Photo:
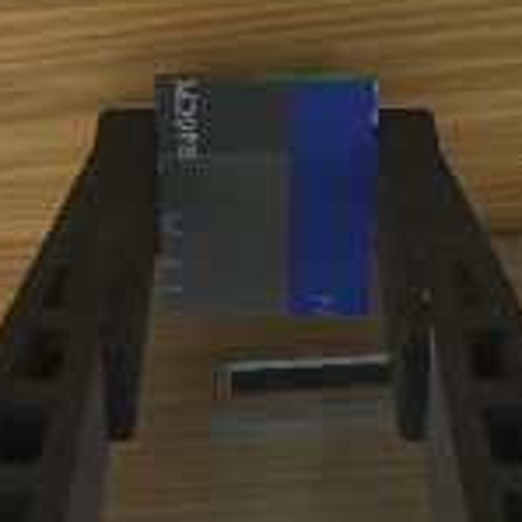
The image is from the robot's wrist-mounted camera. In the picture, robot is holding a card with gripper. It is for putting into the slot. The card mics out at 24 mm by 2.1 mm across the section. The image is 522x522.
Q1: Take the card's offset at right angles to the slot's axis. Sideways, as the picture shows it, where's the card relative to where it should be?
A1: Too far left

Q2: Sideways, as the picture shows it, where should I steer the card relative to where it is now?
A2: Further right

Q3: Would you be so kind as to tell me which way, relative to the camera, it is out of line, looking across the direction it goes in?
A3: Away from the camera

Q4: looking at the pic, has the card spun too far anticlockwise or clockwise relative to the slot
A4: clockwise

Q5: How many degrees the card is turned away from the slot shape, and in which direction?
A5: 2° clockwise

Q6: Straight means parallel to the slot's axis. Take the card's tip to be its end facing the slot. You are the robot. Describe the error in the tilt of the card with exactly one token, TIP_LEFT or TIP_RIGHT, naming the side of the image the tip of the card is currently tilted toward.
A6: TIP_LEFT

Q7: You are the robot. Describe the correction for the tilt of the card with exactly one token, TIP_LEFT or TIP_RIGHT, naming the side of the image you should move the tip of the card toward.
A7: TIP_RIGHT

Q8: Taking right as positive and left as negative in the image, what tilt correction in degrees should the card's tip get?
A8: 2°

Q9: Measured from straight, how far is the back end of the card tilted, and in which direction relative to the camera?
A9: 23°, away from the camera
